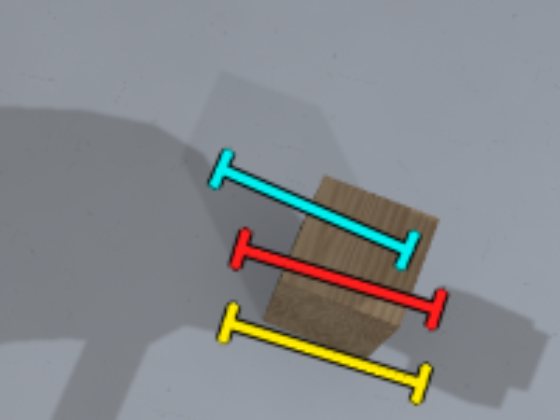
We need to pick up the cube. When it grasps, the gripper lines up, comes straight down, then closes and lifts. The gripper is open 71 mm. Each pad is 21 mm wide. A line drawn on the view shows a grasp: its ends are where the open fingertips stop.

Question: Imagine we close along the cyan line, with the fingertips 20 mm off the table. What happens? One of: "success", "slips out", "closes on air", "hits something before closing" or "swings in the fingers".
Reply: hits something before closing
